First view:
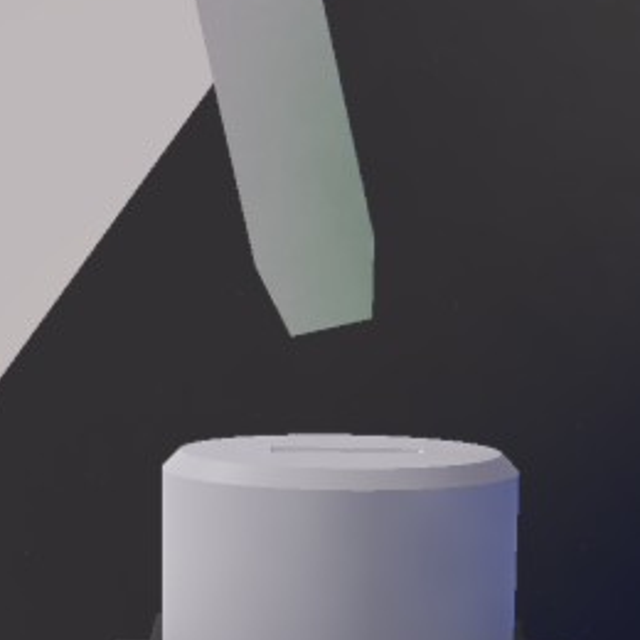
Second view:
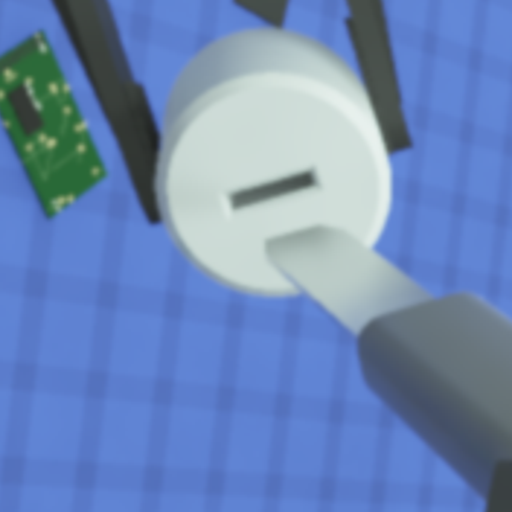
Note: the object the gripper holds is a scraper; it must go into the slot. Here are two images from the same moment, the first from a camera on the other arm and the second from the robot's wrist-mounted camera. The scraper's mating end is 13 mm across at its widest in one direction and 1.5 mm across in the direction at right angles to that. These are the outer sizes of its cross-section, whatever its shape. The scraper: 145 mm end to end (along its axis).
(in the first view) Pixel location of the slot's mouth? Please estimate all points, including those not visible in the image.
(347, 450)
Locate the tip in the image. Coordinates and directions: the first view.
(331, 327)
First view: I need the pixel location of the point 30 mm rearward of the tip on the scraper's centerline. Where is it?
(269, 45)
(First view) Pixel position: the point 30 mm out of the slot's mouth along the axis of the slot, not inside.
(351, 160)
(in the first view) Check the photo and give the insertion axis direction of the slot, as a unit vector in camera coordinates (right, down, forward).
[-0.01, 0.99, 0.16]
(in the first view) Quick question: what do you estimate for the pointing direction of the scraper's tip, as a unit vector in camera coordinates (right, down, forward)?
[0.22, 0.96, 0.15]
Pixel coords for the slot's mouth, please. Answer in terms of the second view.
(271, 192)
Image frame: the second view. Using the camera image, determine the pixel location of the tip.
(292, 233)
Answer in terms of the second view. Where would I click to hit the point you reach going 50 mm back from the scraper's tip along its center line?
(387, 312)
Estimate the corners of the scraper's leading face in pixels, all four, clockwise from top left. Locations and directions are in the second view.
(264, 239), (318, 224), (319, 228), (265, 243)
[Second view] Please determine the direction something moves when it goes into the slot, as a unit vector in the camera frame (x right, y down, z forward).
[-0.19, -0.35, 0.92]
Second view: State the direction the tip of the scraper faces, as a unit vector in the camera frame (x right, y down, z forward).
[-0.41, -0.27, 0.87]
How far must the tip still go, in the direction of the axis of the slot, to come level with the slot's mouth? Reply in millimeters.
12.8 mm
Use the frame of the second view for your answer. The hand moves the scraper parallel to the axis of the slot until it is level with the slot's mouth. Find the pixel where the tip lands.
(289, 211)
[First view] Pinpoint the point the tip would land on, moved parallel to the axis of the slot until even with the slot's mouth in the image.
(330, 445)
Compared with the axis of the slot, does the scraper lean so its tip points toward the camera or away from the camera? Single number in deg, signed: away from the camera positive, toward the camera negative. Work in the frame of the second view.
3
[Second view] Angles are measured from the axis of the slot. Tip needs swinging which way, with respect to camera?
Toward the camera.
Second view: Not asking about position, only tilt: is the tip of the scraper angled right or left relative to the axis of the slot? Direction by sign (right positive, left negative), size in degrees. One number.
-13
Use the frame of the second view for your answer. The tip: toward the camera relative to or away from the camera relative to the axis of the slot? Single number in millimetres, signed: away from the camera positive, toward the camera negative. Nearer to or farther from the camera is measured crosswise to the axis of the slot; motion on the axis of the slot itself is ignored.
3.6
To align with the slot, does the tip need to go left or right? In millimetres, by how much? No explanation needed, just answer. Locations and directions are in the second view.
Left, 2.7 mm
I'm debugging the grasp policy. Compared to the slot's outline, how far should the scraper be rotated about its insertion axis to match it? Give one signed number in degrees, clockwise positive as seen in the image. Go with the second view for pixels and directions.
-5°
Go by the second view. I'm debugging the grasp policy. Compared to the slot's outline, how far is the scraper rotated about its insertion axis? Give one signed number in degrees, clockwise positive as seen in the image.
5°
